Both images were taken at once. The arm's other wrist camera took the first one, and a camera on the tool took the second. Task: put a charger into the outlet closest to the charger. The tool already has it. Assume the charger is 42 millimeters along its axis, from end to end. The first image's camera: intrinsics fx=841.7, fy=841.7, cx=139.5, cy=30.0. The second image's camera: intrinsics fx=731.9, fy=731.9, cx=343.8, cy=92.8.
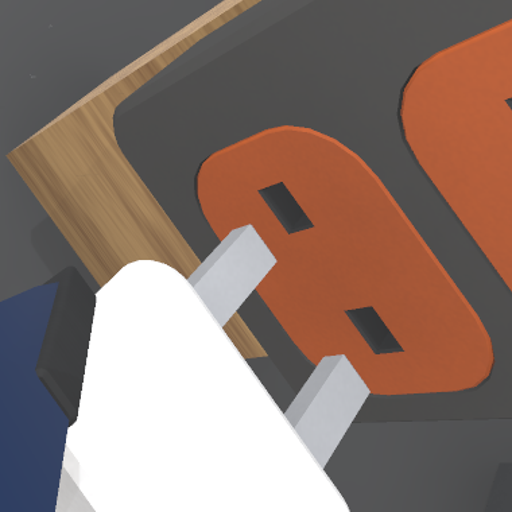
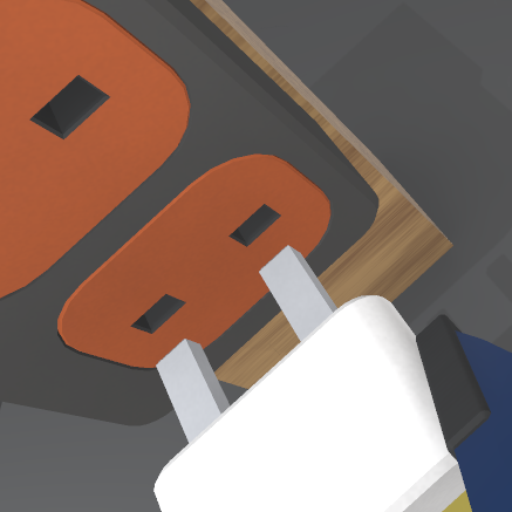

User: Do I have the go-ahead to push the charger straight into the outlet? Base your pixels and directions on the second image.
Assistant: Yes. It's lined up and straight, so slide it straight in.
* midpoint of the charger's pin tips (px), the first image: (302, 307)
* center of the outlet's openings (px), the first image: (329, 269)
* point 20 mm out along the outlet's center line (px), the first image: (256, 366)
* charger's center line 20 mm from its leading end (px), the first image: (222, 412)
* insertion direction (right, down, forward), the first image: [0.62, -0.45, 0.64]
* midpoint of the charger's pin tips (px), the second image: (227, 306)
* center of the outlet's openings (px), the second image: (207, 269)
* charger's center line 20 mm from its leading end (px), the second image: (284, 411)
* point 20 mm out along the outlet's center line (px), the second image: (260, 365)
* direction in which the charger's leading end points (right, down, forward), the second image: [-0.51, -0.56, 0.65]
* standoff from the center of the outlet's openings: 8 mm
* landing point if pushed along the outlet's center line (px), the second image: (207, 269)
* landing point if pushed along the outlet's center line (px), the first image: (330, 270)
